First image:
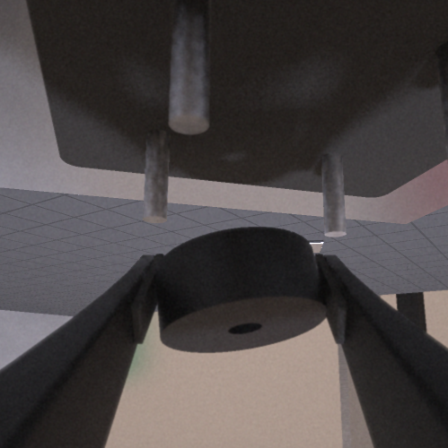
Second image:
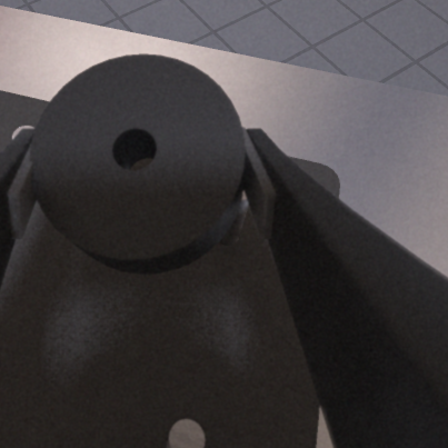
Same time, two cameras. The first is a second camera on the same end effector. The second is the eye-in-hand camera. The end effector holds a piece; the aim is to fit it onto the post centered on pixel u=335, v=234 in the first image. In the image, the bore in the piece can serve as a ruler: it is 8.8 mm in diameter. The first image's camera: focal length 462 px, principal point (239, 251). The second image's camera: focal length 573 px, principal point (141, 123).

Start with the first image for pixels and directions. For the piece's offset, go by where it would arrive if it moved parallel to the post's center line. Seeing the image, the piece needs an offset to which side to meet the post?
The right
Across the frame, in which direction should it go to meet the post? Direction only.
right
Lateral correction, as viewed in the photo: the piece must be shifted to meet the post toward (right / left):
Right
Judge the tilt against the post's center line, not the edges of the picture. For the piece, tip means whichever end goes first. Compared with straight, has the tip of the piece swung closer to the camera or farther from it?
farther
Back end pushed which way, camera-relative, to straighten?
Away from the camera.
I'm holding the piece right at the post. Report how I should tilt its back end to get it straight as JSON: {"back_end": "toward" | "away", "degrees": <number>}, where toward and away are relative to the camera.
{"back_end": "away", "degrees": 12}
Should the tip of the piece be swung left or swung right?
It should be swung right.
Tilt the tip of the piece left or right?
Right
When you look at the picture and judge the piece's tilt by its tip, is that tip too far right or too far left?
The tip is too far left.
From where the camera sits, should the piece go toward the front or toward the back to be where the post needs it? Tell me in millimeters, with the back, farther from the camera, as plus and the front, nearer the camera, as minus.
+25 mm
